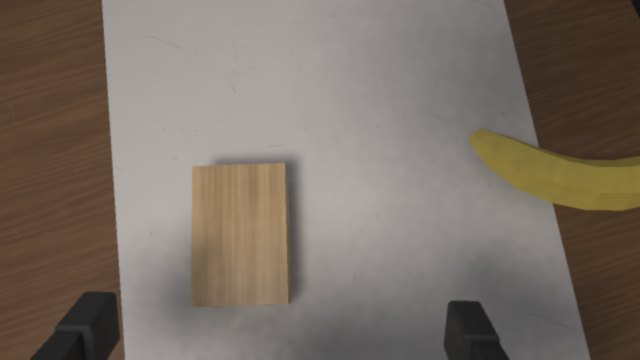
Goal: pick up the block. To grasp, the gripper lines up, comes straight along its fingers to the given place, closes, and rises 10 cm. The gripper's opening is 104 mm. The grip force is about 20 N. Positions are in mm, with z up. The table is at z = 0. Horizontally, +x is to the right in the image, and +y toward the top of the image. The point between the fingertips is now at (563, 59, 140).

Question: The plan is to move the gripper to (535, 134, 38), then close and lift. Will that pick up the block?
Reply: Yes

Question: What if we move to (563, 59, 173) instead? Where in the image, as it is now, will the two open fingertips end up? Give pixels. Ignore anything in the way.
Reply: (74, 318) and (474, 328)

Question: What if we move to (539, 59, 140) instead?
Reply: (44, 316) and (371, 324)
